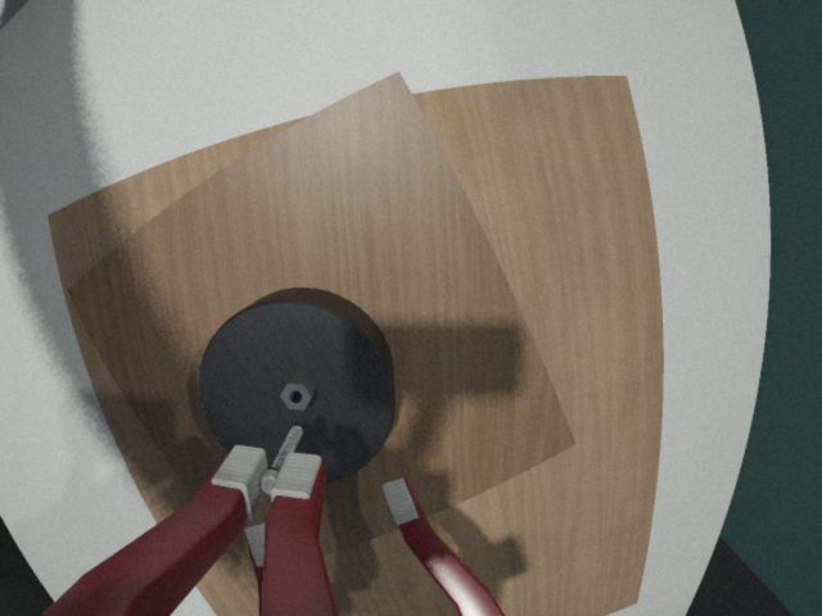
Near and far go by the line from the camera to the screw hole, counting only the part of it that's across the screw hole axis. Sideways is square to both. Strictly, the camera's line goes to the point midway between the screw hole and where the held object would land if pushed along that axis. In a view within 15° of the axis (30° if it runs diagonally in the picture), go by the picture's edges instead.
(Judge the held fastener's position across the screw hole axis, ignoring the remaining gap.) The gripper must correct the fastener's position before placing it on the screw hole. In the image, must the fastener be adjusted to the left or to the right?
To the left

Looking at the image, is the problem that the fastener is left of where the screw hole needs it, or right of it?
It's right of it.

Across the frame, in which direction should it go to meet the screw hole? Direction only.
left

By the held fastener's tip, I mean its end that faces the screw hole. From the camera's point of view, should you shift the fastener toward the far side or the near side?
The near side

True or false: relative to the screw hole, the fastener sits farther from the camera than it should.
True

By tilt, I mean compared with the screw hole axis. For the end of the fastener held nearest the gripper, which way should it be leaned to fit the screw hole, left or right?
right

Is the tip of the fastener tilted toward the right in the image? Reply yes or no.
yes

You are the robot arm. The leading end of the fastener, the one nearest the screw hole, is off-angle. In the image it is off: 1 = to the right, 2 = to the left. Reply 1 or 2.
1

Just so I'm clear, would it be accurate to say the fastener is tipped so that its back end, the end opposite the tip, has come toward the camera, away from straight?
No
